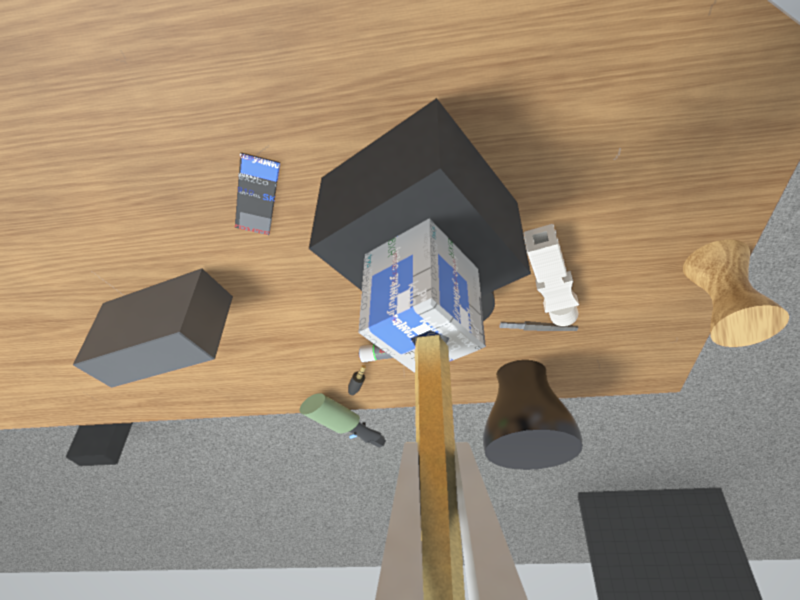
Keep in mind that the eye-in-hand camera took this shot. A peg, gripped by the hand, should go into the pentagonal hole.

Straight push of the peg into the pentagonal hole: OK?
Not yet. Roll the peg 26° counterclockwise, as seen from its rear end. Then guide it straight in.
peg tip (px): (430, 345)
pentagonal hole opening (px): (429, 341)
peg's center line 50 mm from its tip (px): (435, 481)
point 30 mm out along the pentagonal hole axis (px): (431, 417)
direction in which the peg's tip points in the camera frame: [0.01, -0.76, 0.65]
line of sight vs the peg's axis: 54°
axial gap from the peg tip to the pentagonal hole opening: 0.1 cm
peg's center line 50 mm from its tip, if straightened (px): (433, 483)
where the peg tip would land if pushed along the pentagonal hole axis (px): (430, 341)
